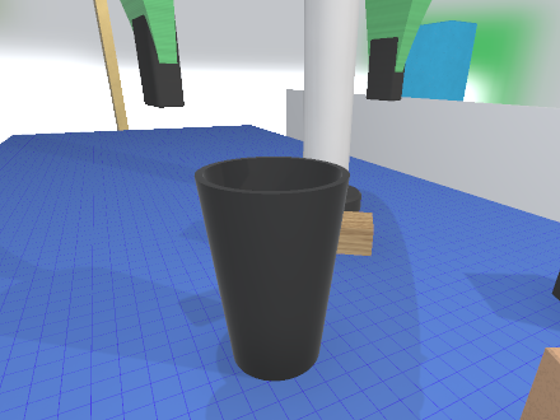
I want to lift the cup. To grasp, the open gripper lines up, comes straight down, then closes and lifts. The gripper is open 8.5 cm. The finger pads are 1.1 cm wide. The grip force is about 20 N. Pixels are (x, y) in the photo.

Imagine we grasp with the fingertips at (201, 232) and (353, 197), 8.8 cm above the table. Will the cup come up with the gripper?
Yes
